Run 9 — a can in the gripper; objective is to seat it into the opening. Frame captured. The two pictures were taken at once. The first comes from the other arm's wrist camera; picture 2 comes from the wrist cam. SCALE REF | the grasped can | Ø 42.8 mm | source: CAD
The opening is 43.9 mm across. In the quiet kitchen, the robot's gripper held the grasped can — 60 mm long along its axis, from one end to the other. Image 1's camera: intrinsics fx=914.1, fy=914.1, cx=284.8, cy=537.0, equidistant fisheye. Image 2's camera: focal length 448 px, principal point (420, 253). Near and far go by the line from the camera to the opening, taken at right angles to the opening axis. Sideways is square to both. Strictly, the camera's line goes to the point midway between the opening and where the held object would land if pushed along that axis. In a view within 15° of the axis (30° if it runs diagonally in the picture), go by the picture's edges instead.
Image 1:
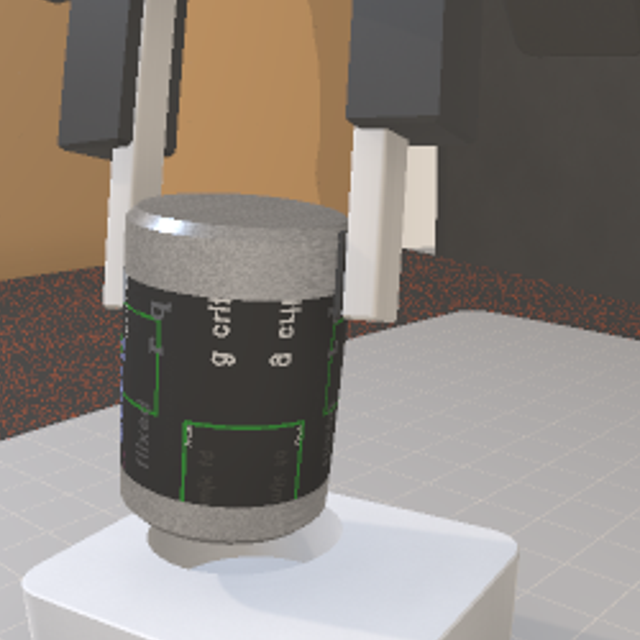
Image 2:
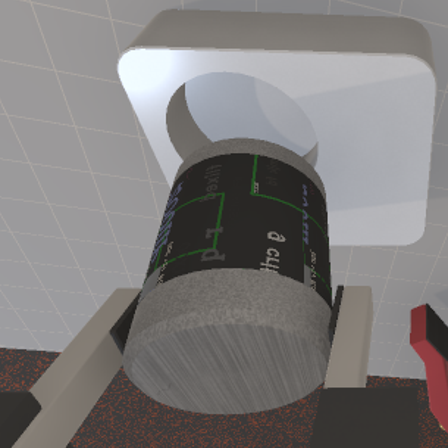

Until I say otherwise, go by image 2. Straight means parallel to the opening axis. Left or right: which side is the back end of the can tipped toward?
Right
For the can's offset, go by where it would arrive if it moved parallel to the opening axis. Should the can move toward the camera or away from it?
toward
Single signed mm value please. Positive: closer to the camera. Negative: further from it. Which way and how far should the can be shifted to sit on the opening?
8.3
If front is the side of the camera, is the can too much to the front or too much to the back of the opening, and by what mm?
Too much to the back, 8.3 mm.
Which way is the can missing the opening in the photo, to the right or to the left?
It's missing it to the right.
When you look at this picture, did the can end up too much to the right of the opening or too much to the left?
right
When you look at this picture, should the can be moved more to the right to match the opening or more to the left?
left
